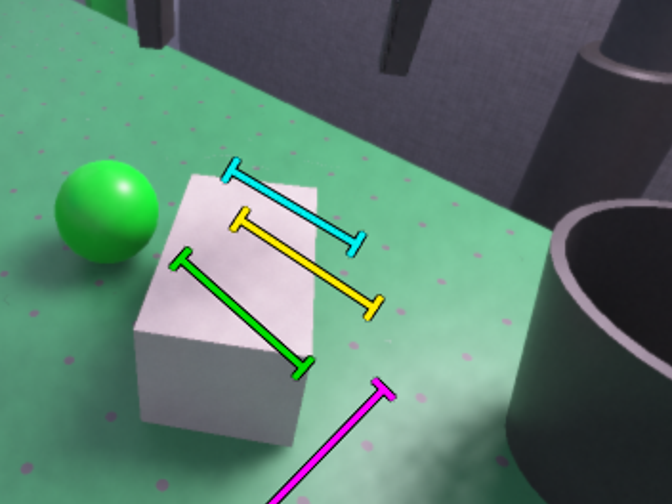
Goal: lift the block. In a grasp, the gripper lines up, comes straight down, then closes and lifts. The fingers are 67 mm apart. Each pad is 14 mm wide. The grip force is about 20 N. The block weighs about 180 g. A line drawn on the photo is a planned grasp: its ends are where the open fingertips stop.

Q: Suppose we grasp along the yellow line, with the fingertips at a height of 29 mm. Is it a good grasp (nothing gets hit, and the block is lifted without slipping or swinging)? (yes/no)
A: no
